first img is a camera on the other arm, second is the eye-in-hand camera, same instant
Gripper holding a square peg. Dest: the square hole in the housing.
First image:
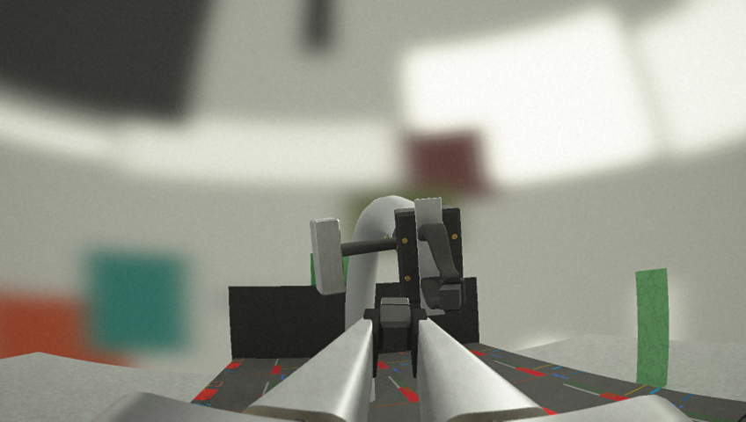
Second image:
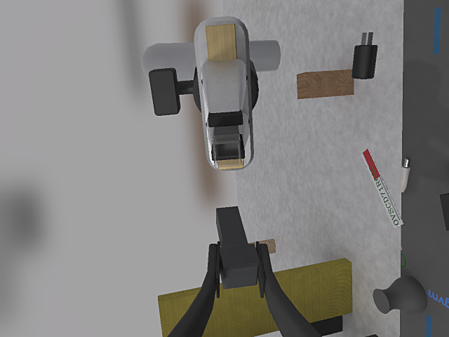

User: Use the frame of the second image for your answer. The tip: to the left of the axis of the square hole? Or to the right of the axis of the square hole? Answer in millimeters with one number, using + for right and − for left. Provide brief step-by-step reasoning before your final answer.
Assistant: Tip at [226, 214], square hole at [227, 154]
Gap along the axis ≈ 8.8 mm
Pushed straight in, it lands at [226, 205]
Its miss has a component of 1.4 px left
Scale that way ≈ 2.05 px/mm
Offset = 1.4 / 2.05 = 0.7 mm
Answer: -0.7
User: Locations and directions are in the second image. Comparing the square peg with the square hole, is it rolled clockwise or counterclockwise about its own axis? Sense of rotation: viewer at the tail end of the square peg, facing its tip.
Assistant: Clockwise
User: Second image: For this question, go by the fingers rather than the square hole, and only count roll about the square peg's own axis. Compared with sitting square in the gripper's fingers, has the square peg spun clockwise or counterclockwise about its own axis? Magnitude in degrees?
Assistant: Clockwise, 1 deg
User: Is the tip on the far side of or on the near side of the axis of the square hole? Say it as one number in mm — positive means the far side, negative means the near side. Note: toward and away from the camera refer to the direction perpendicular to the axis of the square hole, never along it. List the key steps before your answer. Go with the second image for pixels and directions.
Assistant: The second image: tip at [226, 214], square hole at [227, 154]
The first image: tip at [449, 299], square hole at [394, 310]
Let g be the gap along the axis, d the offset away from the second image's camera, and s the offset to the right in the second image
s ≈ -0.7 mm
In the second image it looks 29.0 mm out along the axis: 0.36 g + 0.93 d + 0.01 s = 29.0
In the first image it looks 27.7 mm across the axis (right is positive): 1.0 d + 0.04 s = 27.7
Solving: g = 8.9 mm, d = 27.7 mm
Answer: +27.7
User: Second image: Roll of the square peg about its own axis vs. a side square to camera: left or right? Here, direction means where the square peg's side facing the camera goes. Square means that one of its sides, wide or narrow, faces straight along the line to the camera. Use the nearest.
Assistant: Right
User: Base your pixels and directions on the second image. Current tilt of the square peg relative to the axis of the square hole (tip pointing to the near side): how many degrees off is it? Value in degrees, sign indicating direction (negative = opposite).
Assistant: +13
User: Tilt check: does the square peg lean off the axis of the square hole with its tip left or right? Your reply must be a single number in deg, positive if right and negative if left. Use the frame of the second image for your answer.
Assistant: -9
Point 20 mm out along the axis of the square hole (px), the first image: [394, 298]
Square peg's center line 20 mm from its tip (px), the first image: [451, 294]
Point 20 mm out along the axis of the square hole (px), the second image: [227, 171]
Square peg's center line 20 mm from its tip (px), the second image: [234, 247]
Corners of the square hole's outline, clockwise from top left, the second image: [214, 144], [237, 142], [239, 163], [216, 165]
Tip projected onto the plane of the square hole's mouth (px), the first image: [451, 305]
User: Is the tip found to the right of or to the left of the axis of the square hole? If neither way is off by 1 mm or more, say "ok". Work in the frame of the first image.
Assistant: Right
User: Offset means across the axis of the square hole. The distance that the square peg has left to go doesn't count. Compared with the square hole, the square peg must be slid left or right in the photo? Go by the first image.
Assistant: Left
